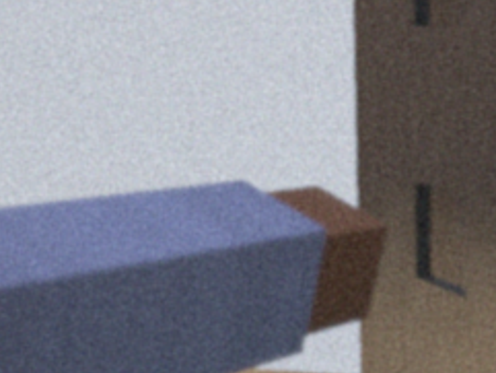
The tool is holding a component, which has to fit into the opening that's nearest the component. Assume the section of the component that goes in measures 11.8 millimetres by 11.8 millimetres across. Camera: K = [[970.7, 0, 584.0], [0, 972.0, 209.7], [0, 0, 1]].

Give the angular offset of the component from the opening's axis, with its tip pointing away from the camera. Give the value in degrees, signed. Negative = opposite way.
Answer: 18
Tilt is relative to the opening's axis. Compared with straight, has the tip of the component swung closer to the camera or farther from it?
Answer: farther
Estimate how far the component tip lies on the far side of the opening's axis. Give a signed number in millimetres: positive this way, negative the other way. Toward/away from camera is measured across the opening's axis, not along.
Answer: 0.1
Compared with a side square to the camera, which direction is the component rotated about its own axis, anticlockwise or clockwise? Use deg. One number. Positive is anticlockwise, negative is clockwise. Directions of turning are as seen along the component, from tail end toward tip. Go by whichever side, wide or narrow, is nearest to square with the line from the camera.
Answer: -32
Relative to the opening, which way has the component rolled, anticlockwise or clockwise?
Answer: clockwise
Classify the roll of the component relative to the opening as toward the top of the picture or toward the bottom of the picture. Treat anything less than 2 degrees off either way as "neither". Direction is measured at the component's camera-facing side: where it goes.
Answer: down
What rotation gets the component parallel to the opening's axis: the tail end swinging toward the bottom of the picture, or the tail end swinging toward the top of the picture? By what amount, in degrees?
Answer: 3 degrees up
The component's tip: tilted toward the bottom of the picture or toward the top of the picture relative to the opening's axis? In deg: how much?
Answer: 3 degrees up
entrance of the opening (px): (439, 238)
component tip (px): (345, 250)
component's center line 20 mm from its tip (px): (193, 281)
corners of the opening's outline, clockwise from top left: (414, 181), (466, 195), (466, 298), (415, 277)
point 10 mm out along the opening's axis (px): (365, 247)
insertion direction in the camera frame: [0.78, -0.09, 0.61]
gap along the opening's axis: 12.5 mm
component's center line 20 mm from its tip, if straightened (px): (165, 273)
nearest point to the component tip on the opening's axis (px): (345, 250)
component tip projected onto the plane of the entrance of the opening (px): (439, 238)
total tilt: 18 degrees
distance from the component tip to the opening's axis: 0.1 mm
